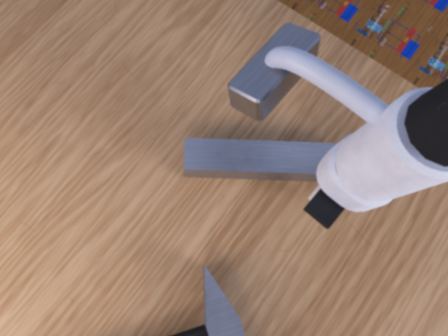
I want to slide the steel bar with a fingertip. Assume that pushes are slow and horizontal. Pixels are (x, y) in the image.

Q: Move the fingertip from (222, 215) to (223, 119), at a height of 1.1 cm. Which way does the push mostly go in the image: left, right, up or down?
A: up

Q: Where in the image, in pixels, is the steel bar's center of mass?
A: (267, 160)

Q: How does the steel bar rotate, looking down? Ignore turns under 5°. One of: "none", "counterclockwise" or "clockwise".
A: clockwise
